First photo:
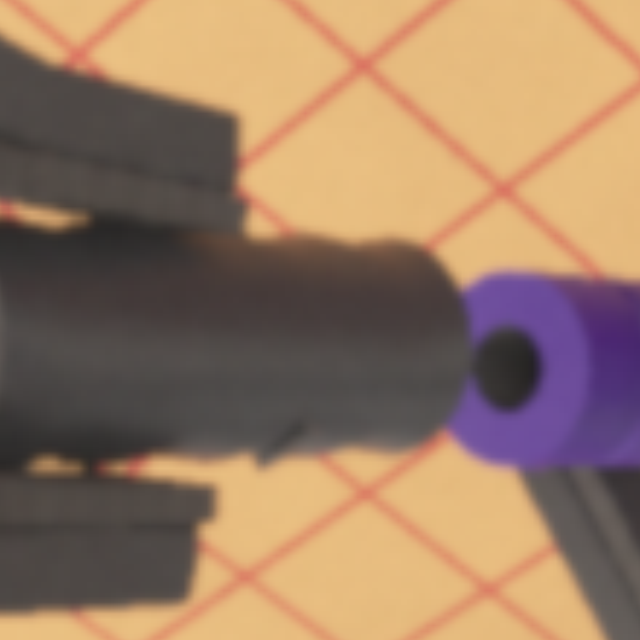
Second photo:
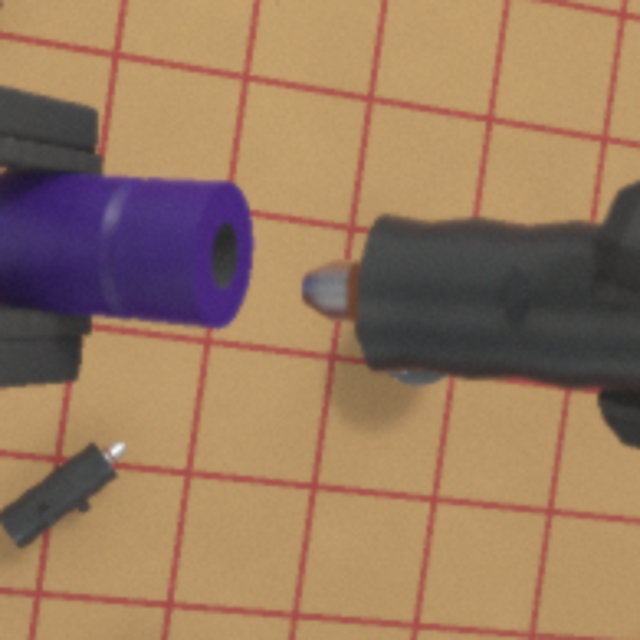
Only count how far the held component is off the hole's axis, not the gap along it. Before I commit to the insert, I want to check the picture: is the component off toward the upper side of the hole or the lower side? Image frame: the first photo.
It's off toward the upper side in the picture.

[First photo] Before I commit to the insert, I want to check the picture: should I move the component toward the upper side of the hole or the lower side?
Move it toward the lower side in the picture.

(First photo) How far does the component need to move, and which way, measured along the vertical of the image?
1.3 mm toward the bottom

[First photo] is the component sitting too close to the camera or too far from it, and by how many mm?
too close to the camera, 1.9 mm
